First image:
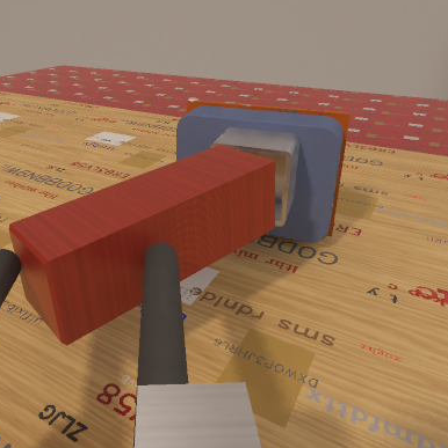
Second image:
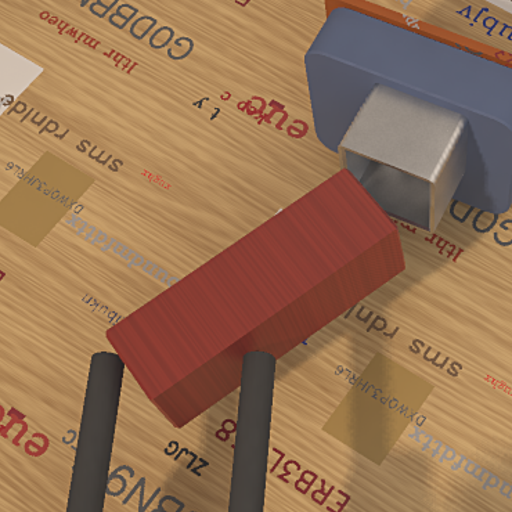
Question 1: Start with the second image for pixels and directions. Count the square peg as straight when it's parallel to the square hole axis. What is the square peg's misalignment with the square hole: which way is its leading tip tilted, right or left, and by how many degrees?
Right, 26 degrees
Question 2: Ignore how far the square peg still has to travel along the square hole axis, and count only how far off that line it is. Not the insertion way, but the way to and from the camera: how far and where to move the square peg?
7.7 mm farther from the camera
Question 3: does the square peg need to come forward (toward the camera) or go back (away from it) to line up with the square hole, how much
back, 7.7 mm
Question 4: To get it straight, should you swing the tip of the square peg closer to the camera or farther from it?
farther
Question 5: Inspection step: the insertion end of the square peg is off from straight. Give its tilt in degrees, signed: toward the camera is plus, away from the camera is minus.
13°
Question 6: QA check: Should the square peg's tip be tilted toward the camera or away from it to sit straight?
The tip should be tilted 13° away from the camera.
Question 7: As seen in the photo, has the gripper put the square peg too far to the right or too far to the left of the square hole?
It has put it too far to the right.
